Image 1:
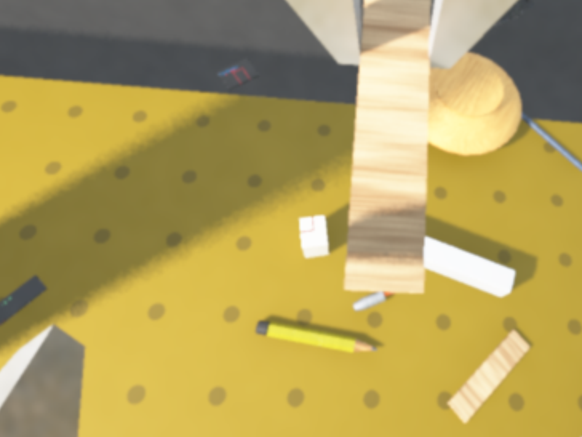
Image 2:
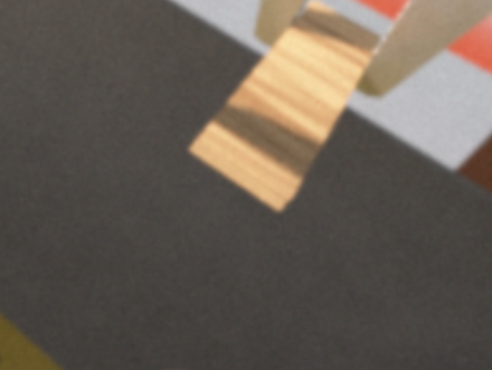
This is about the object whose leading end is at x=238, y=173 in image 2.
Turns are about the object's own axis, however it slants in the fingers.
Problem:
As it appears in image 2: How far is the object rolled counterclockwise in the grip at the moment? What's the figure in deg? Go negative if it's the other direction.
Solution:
-5
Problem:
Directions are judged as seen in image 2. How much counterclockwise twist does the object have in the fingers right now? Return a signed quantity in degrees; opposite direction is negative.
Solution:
-5
